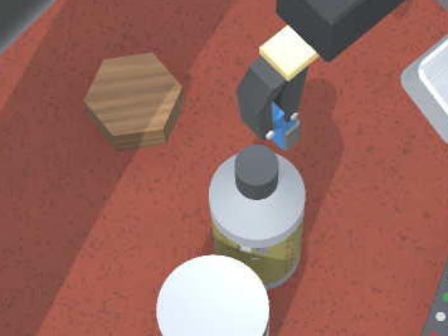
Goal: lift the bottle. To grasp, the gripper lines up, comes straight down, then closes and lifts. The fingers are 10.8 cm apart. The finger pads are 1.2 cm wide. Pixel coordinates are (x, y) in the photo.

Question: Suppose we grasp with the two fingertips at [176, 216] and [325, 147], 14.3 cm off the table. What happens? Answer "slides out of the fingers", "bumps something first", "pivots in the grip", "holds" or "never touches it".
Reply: holds
